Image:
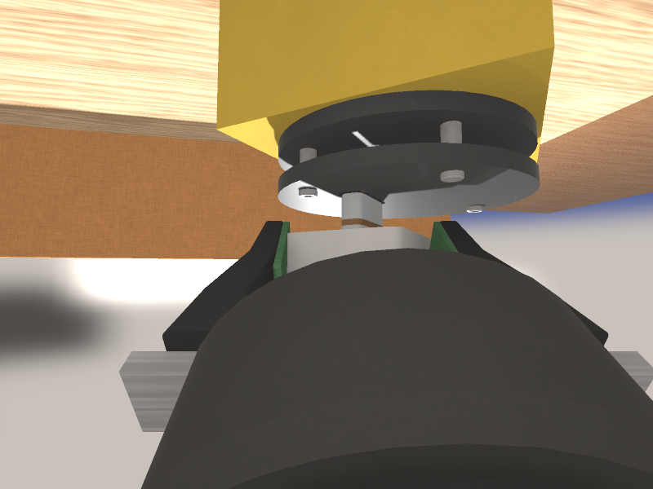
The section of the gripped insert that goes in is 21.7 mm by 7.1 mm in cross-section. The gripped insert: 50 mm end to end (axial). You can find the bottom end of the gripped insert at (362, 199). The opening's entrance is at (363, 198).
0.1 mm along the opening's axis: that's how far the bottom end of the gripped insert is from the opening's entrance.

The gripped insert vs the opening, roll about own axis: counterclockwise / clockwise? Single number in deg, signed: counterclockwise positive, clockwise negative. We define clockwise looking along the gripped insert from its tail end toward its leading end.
0.0
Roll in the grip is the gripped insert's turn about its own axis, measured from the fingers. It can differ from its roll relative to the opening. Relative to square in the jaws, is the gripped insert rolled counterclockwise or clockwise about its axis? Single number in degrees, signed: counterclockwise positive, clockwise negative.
27.6
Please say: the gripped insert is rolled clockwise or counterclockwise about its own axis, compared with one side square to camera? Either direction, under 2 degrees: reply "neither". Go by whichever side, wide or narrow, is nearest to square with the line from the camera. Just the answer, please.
counterclockwise
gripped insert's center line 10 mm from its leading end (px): (363, 229)
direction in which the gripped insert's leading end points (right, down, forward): [0.00, -1.00, 0.09]
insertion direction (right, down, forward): [0.00, -1.00, 0.09]
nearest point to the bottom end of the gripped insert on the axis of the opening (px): (363, 199)
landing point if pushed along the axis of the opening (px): (362, 198)
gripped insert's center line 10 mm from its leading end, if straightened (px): (363, 229)
